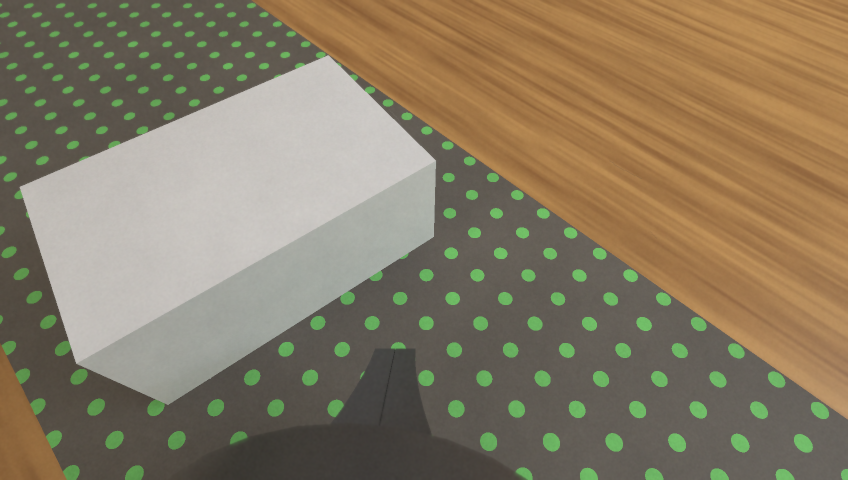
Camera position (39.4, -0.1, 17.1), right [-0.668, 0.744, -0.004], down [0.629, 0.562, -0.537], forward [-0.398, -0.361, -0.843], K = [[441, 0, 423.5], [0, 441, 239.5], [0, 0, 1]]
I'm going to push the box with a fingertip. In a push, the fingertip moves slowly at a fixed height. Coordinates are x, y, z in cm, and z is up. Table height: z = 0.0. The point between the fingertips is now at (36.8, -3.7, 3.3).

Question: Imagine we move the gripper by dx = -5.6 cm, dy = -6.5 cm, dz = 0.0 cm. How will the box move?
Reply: It slides, and turns counterclockwise by about 25° (seen from above).

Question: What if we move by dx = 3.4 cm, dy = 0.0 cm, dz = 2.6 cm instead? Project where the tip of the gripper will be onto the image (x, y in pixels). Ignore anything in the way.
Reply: (289, 432)

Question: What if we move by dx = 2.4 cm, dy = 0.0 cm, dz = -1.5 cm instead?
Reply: (346, 428)
